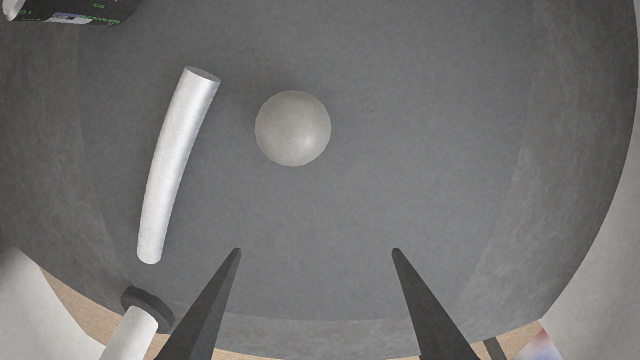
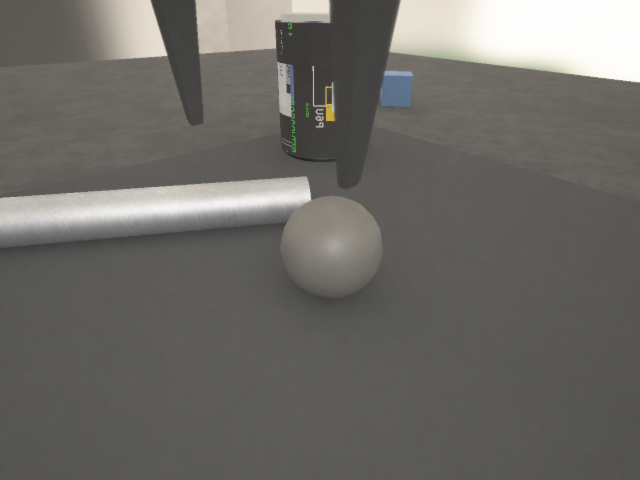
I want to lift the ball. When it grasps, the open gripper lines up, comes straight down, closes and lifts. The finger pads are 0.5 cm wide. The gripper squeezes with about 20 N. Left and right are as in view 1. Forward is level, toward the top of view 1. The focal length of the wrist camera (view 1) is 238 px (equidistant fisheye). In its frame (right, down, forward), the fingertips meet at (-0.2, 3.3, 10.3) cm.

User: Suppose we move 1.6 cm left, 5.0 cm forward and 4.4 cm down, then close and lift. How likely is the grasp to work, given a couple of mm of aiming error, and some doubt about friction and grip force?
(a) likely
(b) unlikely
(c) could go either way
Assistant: b
